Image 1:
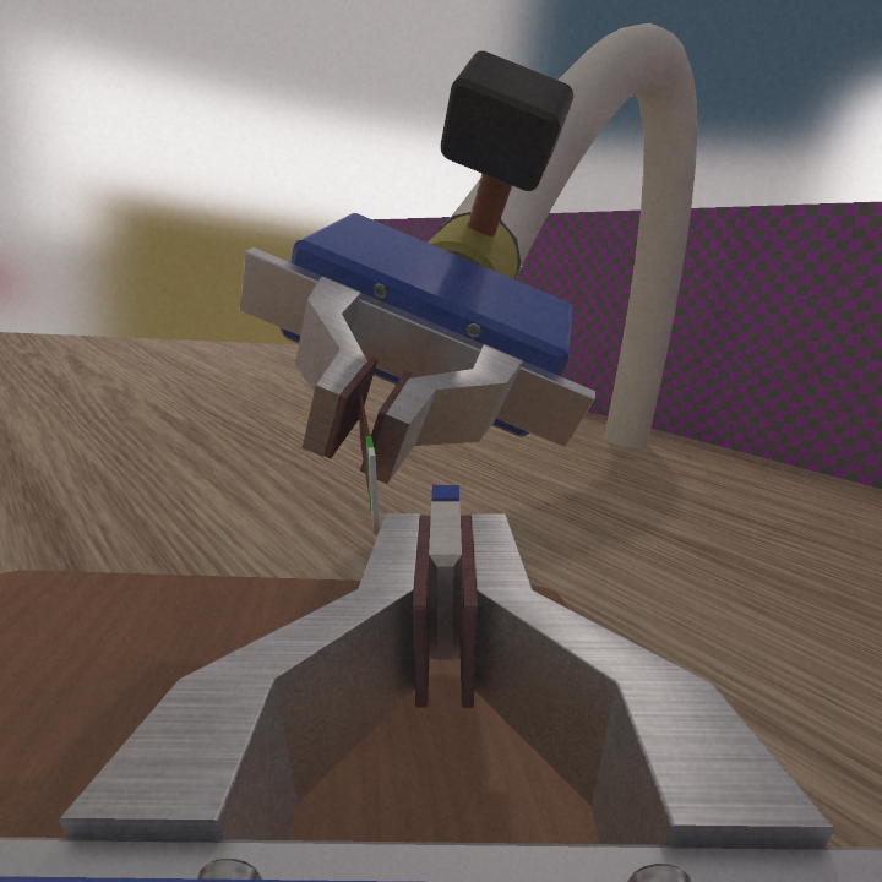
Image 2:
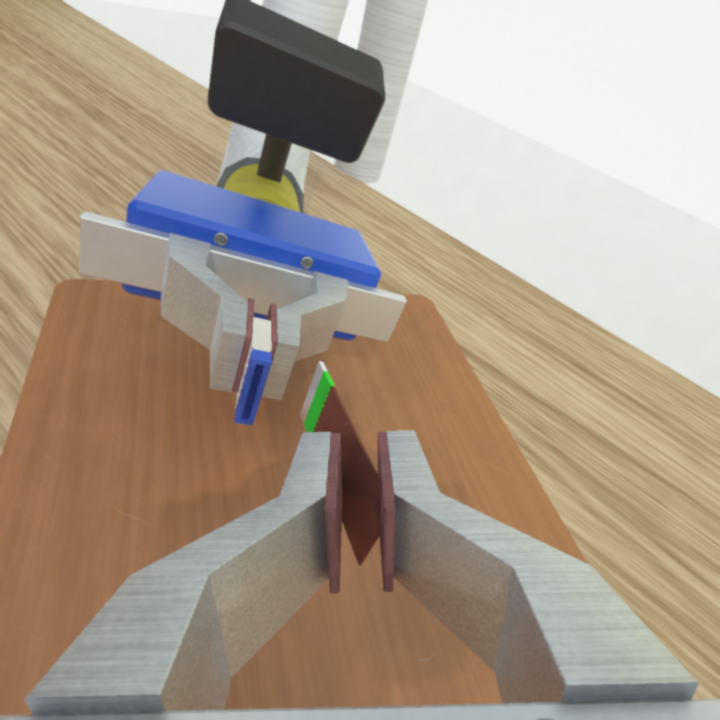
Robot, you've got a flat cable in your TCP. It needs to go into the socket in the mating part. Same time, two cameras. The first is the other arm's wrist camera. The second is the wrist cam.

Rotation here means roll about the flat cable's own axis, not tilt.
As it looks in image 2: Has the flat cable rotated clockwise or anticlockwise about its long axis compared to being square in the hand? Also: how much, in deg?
clockwise, 22 deg
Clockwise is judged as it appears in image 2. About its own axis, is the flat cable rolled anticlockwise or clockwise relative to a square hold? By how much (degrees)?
clockwise, 22 deg
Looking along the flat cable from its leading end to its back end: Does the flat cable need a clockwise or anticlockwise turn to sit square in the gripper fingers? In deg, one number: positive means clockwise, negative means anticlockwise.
22
